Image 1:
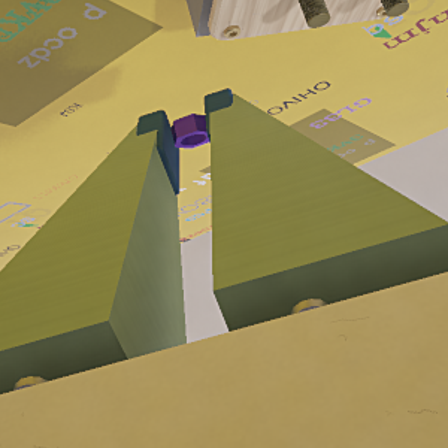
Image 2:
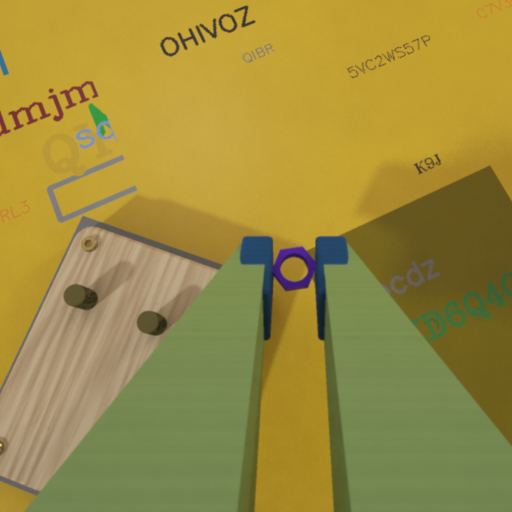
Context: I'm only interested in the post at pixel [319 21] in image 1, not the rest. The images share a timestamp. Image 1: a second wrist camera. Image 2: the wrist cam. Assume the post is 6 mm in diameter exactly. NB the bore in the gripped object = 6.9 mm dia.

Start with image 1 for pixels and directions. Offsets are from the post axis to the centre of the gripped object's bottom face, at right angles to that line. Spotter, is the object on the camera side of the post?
No
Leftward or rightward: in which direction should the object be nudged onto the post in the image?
Rightward
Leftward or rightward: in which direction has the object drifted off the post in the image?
Leftward
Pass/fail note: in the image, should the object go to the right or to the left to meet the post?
To the right
